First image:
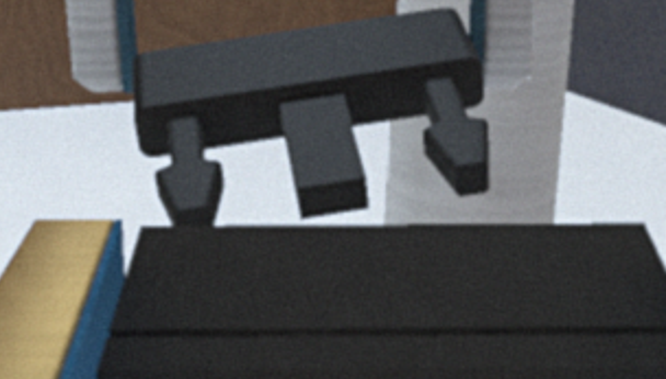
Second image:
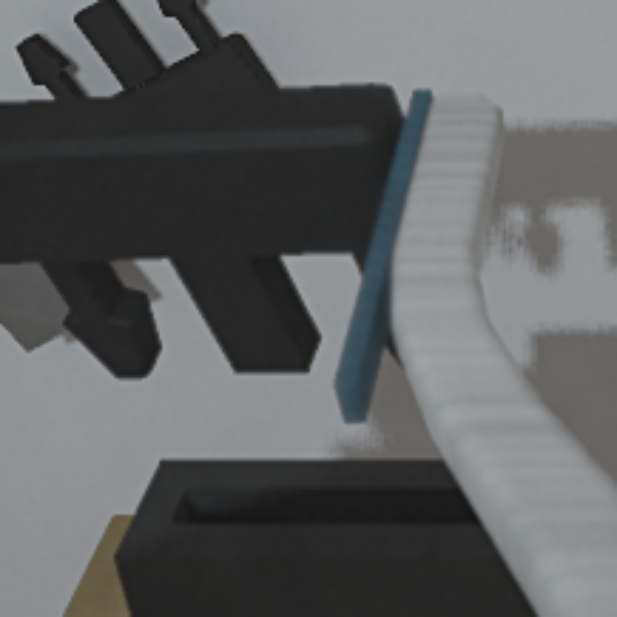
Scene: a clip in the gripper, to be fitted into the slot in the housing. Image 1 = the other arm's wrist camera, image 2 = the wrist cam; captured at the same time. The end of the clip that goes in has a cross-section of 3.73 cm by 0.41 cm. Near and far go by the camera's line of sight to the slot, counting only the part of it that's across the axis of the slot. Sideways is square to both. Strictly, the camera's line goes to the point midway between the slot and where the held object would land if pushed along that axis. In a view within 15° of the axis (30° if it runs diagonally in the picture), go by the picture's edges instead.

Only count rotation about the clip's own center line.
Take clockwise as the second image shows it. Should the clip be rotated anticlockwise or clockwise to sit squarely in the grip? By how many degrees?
Anticlockwise, 4.9°
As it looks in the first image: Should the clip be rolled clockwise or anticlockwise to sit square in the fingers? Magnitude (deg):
Clockwise, 4.9°
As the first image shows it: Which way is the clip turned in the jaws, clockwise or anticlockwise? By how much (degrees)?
Anticlockwise, 4.9°
